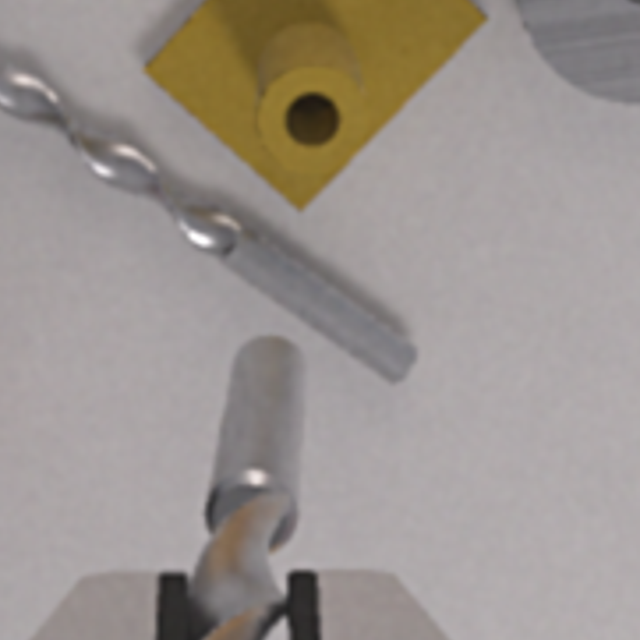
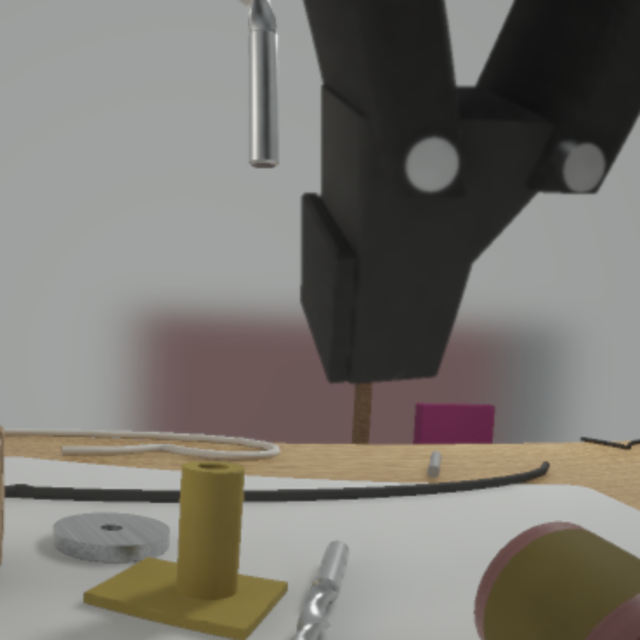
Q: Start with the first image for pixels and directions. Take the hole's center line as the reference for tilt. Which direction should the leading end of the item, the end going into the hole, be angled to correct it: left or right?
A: left

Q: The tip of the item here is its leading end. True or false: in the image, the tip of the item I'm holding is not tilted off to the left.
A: True

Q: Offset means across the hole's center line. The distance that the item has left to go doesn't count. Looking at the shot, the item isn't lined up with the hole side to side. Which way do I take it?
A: Right

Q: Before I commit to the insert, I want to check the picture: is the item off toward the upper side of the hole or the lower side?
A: It's off toward the lower side in the picture.

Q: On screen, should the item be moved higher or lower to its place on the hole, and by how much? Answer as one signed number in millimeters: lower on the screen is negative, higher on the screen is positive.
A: +8.5 mm

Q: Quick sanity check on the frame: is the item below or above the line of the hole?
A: Below

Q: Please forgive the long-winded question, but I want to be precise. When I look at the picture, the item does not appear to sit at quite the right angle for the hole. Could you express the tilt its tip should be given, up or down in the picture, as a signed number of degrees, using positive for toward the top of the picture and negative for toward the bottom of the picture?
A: +2.2°

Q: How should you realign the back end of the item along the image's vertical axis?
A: Tilt it down
